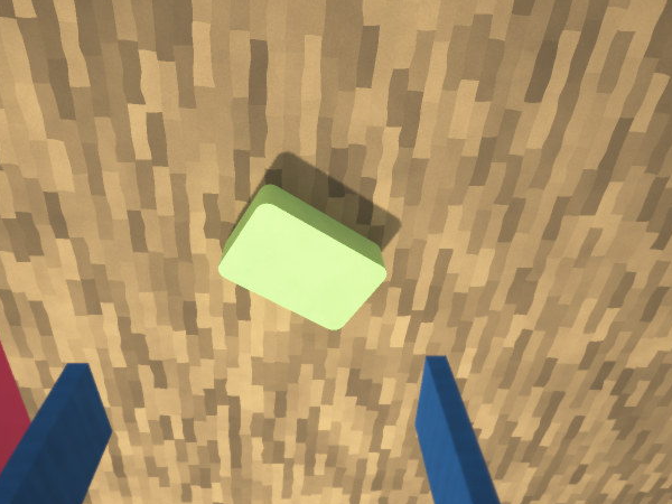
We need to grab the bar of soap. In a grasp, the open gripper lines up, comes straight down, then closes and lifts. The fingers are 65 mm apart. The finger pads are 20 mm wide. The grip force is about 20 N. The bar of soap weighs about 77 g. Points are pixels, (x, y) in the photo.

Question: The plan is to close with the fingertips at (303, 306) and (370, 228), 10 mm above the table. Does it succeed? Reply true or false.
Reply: true
